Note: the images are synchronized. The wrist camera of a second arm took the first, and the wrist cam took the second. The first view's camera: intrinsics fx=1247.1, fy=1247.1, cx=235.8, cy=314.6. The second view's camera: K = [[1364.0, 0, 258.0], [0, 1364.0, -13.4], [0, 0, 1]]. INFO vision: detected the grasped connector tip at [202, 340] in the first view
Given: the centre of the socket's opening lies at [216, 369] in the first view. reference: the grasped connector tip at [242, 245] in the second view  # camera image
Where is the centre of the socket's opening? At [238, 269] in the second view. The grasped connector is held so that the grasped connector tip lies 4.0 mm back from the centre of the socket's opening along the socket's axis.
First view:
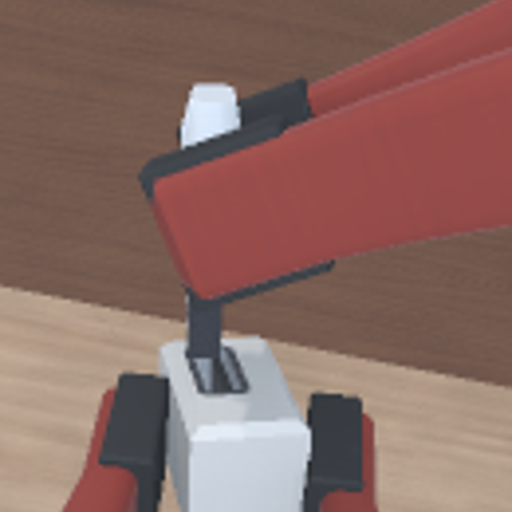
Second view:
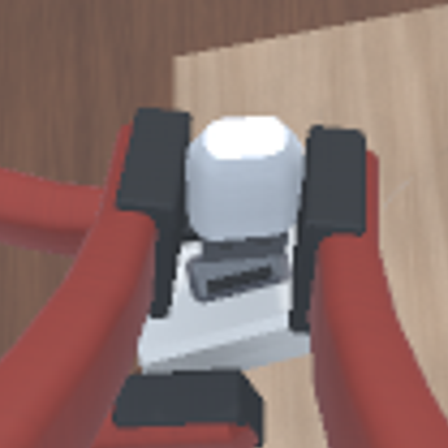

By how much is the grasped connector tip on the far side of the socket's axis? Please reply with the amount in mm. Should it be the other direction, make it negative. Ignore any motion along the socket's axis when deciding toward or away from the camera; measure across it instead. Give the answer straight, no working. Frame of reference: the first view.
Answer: 0.7

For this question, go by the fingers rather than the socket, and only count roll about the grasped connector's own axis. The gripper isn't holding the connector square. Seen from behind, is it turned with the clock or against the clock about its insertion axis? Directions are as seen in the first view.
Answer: It's turned against the clock.

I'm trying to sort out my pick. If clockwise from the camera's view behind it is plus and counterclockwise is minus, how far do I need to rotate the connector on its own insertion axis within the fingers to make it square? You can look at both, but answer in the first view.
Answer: 12°

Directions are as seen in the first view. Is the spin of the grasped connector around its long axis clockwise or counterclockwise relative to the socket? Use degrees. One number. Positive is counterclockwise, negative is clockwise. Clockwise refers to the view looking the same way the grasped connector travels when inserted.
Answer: -9

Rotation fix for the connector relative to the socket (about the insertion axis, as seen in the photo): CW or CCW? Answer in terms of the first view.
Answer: CCW

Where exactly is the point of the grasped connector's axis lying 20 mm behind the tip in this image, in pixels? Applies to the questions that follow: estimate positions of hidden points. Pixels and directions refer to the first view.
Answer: [209, 202]

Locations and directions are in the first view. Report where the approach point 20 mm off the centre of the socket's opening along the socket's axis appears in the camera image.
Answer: [221, 234]

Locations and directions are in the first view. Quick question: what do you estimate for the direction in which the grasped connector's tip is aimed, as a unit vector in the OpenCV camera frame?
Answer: [-0.05, 0.91, 0.40]

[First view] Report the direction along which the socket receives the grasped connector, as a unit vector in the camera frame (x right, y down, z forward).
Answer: [-0.04, 0.91, 0.42]

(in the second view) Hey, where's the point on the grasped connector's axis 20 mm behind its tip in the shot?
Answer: [244, 187]

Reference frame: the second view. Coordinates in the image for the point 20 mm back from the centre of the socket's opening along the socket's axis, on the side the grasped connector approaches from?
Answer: [237, 212]

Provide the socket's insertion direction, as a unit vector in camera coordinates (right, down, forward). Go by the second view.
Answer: [0.00, 0.54, 0.84]

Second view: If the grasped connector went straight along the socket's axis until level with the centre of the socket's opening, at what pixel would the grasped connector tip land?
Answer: [242, 255]

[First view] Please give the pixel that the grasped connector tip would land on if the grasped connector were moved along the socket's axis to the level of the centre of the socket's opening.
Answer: [202, 366]
